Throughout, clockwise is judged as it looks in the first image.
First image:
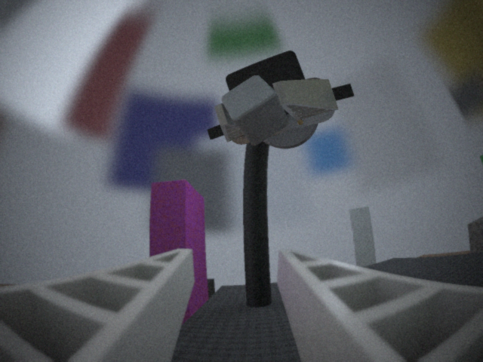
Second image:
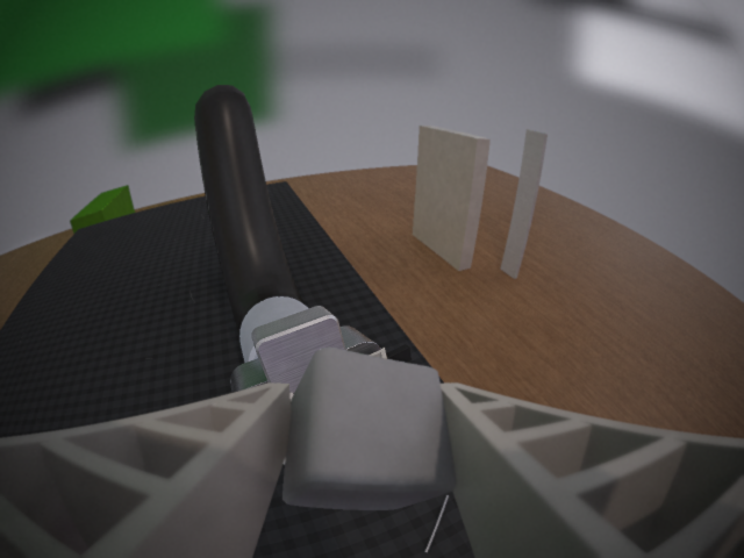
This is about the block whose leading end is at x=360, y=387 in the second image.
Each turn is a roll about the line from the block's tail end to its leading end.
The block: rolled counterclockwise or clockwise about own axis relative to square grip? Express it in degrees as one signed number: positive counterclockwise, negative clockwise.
22
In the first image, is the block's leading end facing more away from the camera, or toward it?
toward
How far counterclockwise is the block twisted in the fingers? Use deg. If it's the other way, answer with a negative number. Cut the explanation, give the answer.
22
